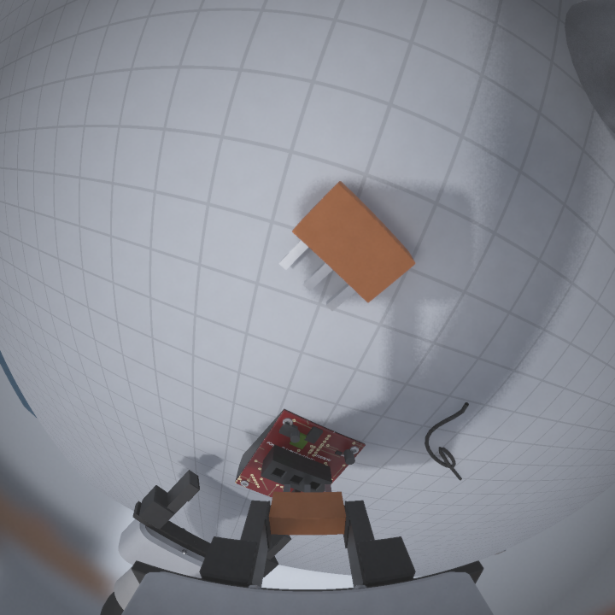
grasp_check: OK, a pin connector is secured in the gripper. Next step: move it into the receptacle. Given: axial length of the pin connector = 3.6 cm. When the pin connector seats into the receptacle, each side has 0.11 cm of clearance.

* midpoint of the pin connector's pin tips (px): [307, 486]
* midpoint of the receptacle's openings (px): [296, 480]
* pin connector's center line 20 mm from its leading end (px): [307, 507]
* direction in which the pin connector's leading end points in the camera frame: [0.00, 0.00, 1.00]
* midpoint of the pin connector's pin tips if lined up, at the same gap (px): [296, 482]
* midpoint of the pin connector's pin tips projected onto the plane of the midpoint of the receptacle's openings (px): [307, 484]

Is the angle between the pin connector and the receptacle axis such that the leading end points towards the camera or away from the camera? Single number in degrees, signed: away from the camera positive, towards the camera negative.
+11

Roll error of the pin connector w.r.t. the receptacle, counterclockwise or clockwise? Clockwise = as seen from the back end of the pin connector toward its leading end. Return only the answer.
counterclockwise

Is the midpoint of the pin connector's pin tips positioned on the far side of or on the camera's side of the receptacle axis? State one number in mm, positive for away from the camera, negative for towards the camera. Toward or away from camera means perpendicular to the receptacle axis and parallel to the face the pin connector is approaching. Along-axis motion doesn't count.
+3.8

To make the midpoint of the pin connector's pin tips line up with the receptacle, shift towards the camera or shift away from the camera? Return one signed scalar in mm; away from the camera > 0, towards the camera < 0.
-3.8

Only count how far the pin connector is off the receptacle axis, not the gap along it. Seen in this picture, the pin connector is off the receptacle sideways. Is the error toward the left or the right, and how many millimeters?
Toward the right, 6.2 mm

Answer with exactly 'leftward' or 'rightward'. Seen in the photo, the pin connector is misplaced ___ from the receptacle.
rightward
